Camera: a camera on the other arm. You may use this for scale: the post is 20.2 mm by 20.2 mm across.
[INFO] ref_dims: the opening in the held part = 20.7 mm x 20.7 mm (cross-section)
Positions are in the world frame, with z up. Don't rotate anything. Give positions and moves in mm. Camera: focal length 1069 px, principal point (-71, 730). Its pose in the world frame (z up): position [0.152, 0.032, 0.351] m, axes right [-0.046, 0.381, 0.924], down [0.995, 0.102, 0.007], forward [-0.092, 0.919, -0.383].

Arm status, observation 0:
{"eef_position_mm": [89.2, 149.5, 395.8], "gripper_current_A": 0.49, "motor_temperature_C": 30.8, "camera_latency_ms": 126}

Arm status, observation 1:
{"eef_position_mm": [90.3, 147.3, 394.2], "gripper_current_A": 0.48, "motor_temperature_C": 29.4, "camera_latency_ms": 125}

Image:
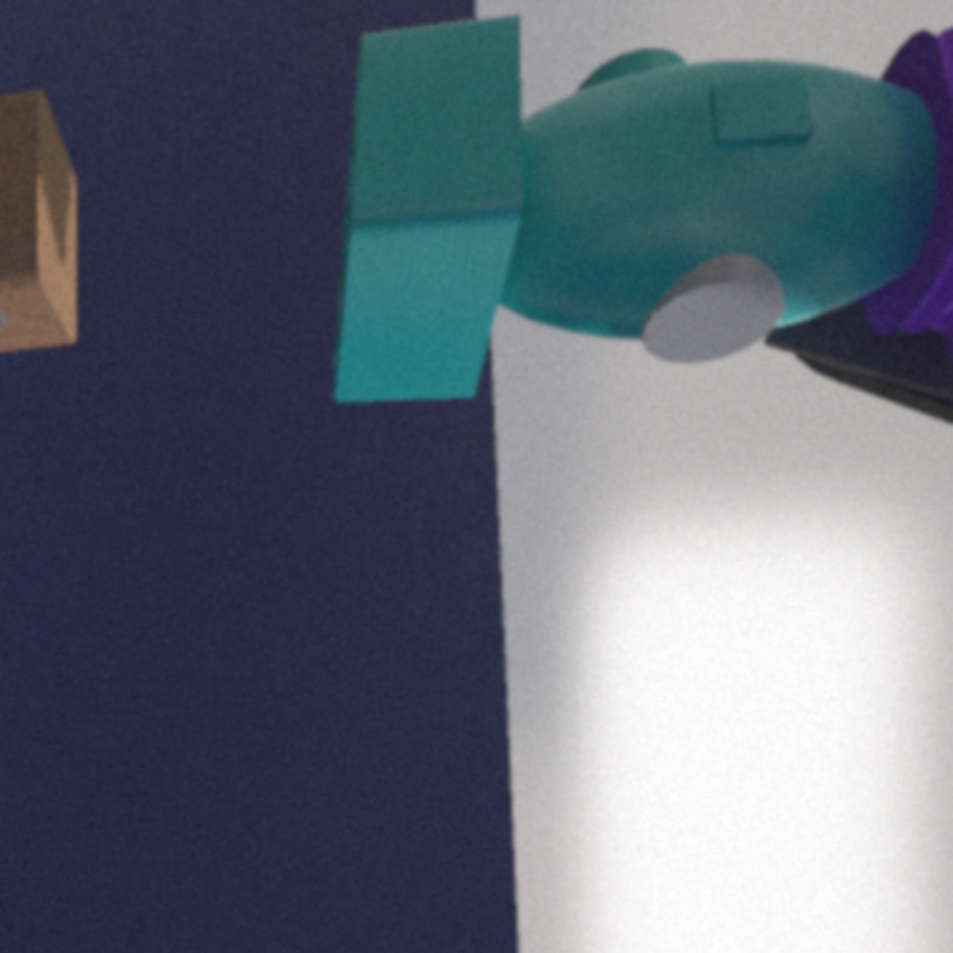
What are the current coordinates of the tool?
[90.3, 147.3, 394.2]
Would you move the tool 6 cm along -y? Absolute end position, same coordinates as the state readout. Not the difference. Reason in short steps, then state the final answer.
Now at [90.3, 147.3, 394.2]
Move by [0.0, -60.0, 0.0]
x: 90.3 + 0.0 = 90.3
y: 147.3 - 60.0 = 87.3
z: 394.2 + 0.0 = 394.2
So: [90.3, 87.3, 394.2]
